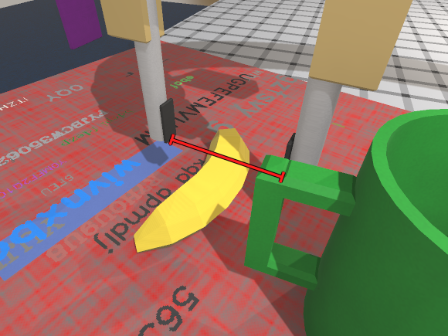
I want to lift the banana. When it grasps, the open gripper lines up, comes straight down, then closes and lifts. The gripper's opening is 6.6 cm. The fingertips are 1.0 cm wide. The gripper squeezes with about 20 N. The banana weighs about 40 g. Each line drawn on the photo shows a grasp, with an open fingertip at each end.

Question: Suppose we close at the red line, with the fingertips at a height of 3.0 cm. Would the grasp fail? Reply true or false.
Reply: true
